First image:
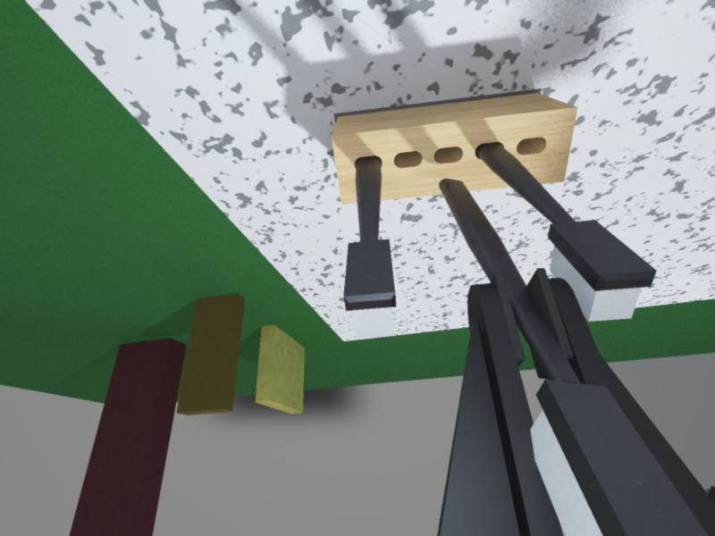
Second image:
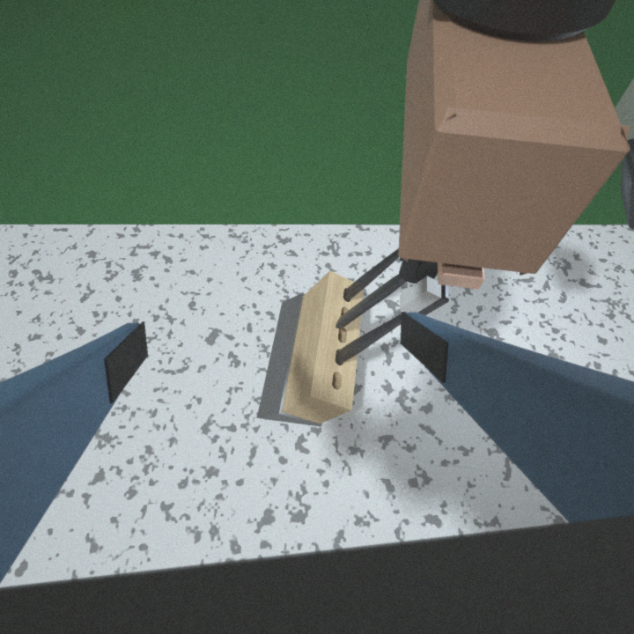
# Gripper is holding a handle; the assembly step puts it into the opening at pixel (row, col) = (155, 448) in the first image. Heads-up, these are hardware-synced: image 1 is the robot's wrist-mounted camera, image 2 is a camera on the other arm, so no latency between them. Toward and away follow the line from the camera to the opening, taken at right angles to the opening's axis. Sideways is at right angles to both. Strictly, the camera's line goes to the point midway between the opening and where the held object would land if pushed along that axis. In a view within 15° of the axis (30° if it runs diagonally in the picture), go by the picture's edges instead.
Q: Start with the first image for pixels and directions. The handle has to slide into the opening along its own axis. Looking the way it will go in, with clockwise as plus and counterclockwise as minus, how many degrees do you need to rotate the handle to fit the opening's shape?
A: -15°

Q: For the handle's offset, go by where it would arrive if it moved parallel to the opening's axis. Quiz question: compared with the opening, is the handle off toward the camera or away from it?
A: Away from it

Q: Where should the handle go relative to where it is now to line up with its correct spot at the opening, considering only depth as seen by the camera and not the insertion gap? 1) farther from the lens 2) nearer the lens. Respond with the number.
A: 2

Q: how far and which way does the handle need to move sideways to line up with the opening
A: 5.3 mm right

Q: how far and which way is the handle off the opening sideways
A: 5.3 mm left

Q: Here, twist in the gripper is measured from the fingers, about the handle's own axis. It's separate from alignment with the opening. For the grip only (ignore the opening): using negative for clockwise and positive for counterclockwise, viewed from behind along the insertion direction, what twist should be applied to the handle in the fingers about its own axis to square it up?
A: 15°

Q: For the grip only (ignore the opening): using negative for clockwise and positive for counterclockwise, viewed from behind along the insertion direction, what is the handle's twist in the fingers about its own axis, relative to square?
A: -15°

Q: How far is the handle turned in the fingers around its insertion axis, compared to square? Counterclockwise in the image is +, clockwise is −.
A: -15°
